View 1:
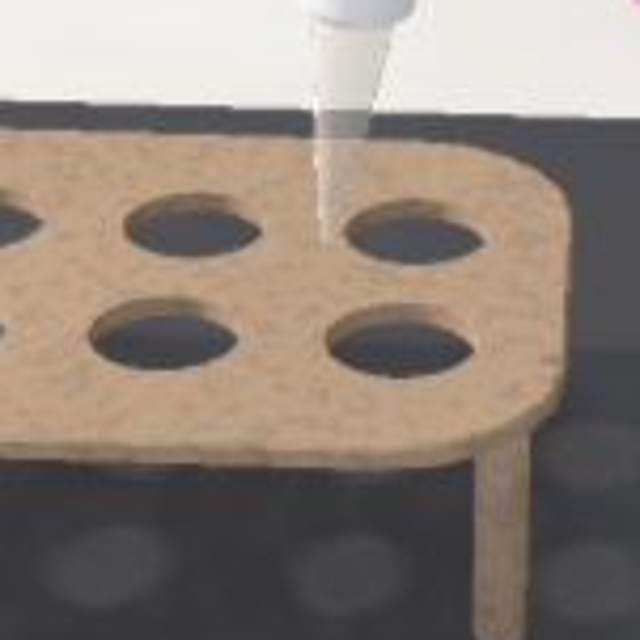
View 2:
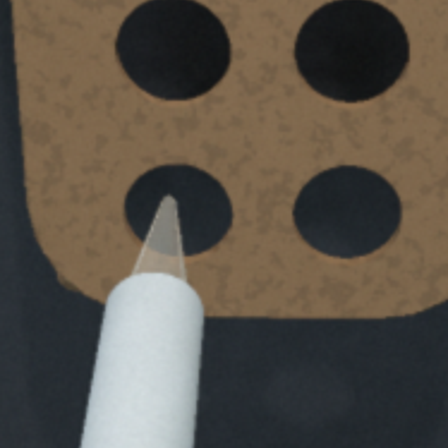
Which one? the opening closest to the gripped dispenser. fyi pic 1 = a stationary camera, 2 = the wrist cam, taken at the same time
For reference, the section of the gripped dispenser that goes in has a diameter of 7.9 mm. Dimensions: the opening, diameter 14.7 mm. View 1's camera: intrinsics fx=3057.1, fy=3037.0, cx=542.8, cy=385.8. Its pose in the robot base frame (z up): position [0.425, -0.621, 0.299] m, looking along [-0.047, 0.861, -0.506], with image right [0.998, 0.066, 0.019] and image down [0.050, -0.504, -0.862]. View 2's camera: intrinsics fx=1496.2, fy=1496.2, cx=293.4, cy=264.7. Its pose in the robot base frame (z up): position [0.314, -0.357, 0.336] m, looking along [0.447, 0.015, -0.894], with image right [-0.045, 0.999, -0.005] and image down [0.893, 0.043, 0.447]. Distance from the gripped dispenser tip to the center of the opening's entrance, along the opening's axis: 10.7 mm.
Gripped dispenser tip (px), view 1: (328, 238)
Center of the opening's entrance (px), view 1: (401, 339)
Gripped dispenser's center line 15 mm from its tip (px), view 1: (344, 94)
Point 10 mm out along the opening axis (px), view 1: (400, 247)
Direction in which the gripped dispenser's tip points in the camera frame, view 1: [-0.13, 0.86, 0.50]
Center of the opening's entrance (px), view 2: (178, 214)
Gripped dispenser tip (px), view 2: (169, 201)
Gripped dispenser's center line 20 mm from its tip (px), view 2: (157, 291)
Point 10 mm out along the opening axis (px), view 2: (172, 247)
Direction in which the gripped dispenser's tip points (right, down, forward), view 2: [0.00, -0.55, 0.84]
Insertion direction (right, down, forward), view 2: [0.01, -0.45, 0.89]
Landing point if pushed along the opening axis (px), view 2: (175, 167)
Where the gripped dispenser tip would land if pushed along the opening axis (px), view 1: (330, 338)
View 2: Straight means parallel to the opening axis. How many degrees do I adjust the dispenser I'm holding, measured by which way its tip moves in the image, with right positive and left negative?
2°
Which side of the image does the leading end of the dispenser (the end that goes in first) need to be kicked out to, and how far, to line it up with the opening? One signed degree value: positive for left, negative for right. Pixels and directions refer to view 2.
-2°
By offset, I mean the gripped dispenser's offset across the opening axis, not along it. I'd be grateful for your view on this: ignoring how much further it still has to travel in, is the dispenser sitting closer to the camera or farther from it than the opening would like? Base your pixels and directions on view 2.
closer
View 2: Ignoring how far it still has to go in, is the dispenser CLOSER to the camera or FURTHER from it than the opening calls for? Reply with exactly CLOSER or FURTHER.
CLOSER
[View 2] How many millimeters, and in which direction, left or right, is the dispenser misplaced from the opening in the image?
1.4 mm, left
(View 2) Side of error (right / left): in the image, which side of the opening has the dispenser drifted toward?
Left
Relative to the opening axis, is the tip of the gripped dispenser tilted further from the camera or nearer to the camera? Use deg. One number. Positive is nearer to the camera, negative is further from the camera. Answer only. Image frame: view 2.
6
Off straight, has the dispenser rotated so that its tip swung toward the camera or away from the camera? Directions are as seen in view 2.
Toward the camera
